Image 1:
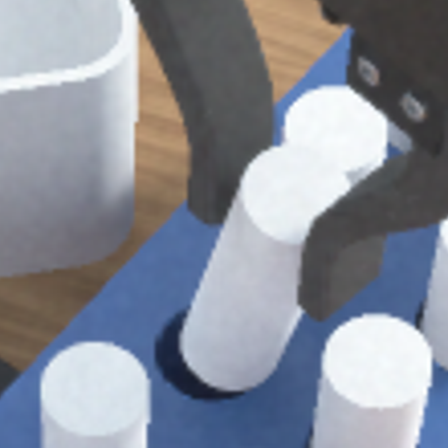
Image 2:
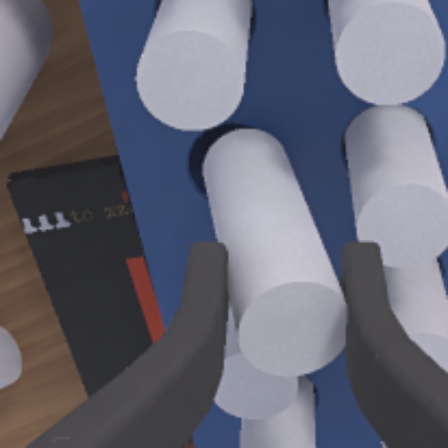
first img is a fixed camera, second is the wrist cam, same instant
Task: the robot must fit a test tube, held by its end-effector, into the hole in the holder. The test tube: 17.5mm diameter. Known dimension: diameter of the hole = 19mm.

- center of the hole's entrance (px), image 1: [211, 352]
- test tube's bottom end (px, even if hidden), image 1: [229, 347]
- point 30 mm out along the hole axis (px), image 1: [217, 260]
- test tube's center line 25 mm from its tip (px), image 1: [257, 284]
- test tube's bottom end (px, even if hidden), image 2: [245, 165]
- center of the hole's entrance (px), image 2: [233, 166]
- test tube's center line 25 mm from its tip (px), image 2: [263, 225]
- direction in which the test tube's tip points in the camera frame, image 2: [-0.17, -0.45, 0.87]
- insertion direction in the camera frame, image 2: [0.00, -0.49, 0.87]
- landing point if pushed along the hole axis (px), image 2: [245, 159]
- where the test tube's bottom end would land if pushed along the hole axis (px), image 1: [228, 355]

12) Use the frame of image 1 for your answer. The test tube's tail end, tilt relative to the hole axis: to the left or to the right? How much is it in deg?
8.6 degrees right

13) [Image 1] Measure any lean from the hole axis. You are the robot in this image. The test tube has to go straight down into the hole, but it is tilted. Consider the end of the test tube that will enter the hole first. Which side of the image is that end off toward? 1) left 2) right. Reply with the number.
1

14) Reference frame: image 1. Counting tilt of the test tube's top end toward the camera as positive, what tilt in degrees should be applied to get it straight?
-5.3°

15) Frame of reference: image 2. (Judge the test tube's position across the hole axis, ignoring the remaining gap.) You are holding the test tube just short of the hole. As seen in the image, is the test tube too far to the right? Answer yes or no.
Yes
